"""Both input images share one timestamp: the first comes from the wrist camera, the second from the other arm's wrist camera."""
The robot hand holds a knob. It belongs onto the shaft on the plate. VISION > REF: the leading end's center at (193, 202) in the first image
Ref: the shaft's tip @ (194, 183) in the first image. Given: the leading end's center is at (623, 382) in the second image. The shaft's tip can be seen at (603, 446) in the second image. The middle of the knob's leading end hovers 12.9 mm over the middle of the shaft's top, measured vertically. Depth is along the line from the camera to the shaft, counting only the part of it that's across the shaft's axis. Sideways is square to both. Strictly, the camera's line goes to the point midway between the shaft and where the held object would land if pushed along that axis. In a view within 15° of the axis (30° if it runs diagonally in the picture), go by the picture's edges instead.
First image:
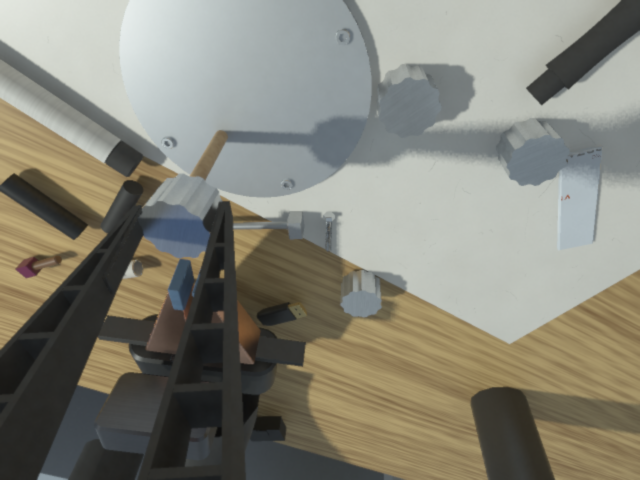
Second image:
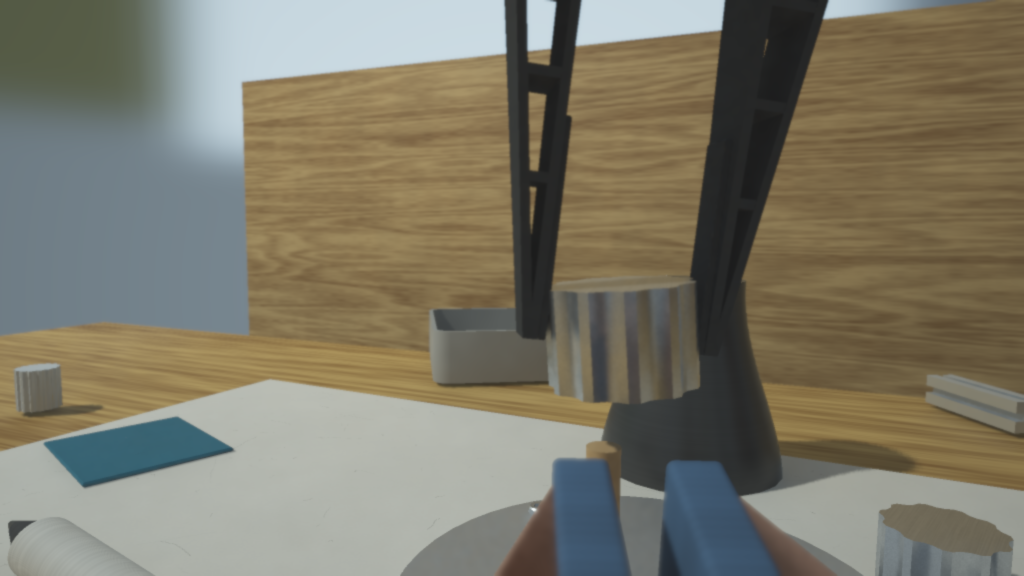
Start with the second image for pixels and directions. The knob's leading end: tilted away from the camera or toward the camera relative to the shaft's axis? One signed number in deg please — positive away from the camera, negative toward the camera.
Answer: 1
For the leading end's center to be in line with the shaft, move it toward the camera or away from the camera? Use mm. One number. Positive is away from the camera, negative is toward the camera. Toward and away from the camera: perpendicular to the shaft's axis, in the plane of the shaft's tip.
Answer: 0.5
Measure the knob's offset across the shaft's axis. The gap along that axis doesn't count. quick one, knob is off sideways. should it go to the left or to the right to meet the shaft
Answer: to the left
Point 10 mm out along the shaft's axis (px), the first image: (187, 195)
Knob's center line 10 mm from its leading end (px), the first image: (183, 217)
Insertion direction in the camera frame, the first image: [0.06, -0.65, 0.76]
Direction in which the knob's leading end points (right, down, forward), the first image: [0.13, -0.65, 0.75]
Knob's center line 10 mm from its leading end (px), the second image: (620, 331)
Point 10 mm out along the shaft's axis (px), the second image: (604, 396)
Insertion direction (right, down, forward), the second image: [-0.01, 1.00, 0.09]
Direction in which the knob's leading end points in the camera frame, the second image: [0.06, 0.99, 0.10]
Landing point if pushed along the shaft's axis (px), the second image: (621, 448)
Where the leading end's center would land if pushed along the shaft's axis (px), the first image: (202, 186)
